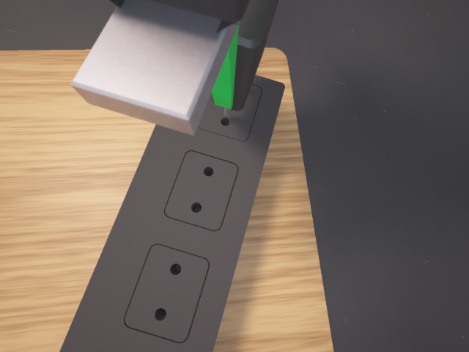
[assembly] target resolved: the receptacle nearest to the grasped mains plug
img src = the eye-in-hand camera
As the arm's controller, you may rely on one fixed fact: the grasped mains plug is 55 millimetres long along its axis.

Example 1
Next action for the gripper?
Swing the grasped mains plug's top 2° left and 2° closer to the camera, pivoting on its tip. Move the grasped mains plug 1.2 mm left and 2.1 mm closer to the camera. Then push it straight in.

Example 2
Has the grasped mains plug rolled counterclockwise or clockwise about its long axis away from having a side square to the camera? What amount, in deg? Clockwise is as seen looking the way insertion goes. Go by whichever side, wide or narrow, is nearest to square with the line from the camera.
Clockwise, 9°

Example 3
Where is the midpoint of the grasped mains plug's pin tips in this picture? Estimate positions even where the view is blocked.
[233, 98]

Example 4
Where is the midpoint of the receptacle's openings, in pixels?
[230, 106]

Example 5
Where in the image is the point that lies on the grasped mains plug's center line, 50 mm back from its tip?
[249, 12]

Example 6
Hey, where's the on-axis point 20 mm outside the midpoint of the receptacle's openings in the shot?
[232, 84]

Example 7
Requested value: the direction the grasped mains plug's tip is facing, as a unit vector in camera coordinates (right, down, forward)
[-0.11, 0.30, 0.95]

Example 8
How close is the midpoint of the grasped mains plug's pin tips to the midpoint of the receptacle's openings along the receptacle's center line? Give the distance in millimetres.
4.6 mm

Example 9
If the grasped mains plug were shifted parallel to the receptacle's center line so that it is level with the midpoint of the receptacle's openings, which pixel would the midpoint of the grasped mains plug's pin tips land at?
[232, 103]

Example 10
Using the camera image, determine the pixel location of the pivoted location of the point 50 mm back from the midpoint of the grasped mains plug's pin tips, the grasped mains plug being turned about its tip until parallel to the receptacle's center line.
[244, 16]
